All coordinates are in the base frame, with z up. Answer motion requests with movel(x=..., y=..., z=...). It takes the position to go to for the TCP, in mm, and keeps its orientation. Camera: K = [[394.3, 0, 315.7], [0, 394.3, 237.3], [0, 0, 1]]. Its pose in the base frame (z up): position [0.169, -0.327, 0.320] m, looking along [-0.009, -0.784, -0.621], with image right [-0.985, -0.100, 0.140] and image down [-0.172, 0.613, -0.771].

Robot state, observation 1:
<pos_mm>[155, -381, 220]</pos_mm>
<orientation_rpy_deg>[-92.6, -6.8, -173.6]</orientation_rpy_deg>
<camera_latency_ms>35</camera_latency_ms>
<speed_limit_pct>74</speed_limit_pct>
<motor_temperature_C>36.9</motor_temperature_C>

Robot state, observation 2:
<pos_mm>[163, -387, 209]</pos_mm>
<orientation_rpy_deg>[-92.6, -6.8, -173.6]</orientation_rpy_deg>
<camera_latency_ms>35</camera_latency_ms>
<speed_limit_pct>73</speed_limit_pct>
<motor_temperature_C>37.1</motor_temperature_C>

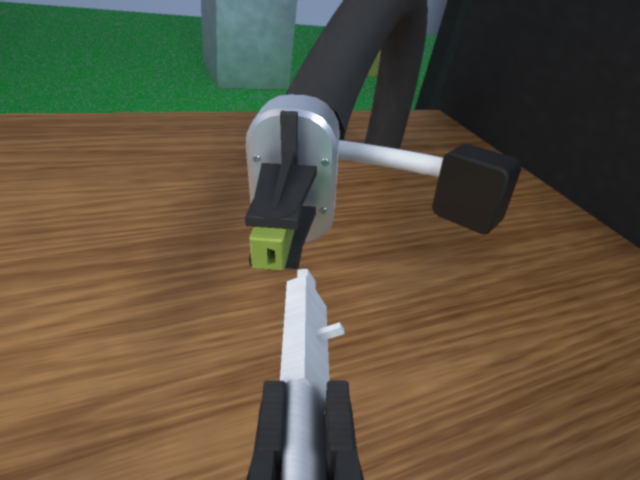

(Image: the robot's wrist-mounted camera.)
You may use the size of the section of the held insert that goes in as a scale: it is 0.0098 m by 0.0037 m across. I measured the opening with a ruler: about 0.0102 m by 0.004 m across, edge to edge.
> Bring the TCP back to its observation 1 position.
movel(x=155, y=-381, z=220)
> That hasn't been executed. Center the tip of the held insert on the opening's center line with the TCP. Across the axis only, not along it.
movel(x=182, y=-386, z=194)
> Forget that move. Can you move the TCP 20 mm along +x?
movel(x=183, y=-387, z=209)
